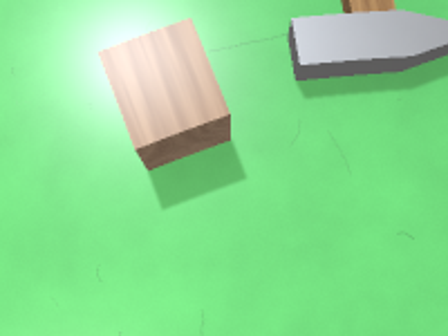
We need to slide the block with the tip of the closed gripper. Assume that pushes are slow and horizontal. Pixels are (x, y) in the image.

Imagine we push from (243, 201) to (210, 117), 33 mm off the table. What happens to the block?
It slides, and turns counterclockwise by about 5° (seen from above).
